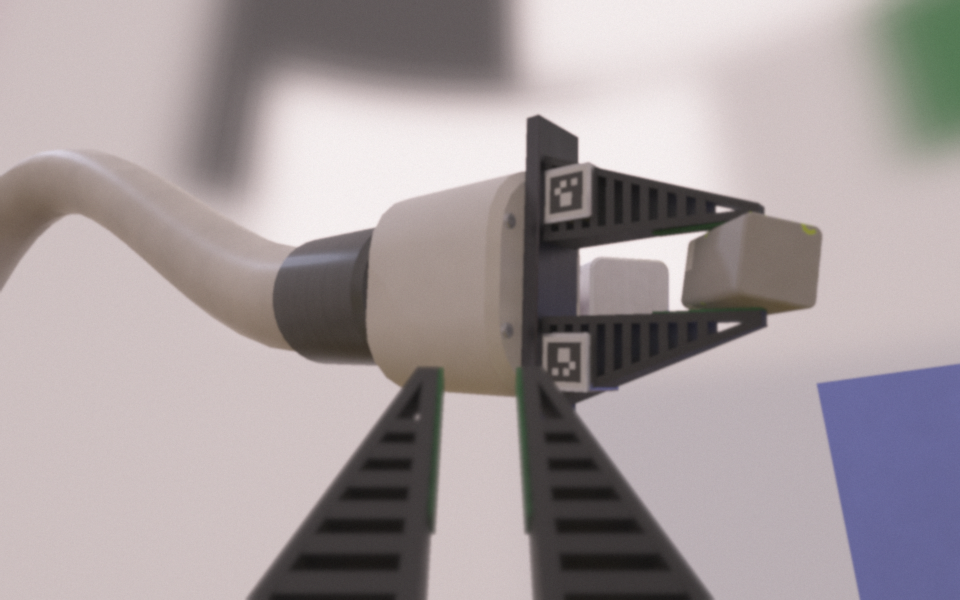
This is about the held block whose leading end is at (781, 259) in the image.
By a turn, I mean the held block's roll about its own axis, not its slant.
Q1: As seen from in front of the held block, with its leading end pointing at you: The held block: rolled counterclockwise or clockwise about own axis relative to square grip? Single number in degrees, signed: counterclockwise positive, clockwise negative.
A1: -8.6
